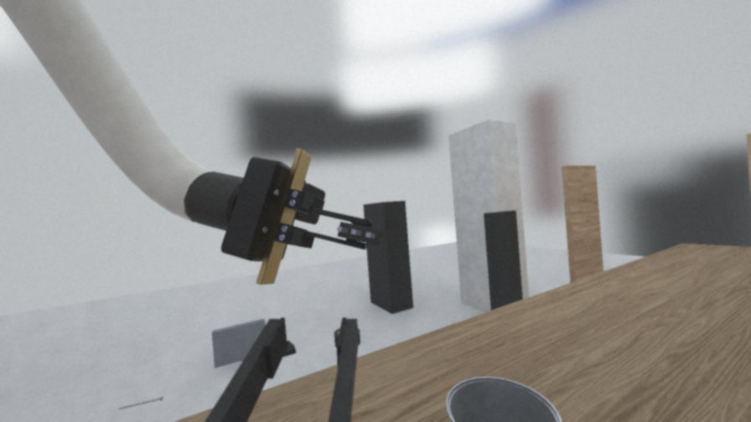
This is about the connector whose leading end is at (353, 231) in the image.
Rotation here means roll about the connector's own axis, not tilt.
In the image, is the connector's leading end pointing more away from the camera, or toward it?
Toward
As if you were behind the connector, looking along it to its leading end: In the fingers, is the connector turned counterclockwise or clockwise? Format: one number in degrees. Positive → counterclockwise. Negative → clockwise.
-2
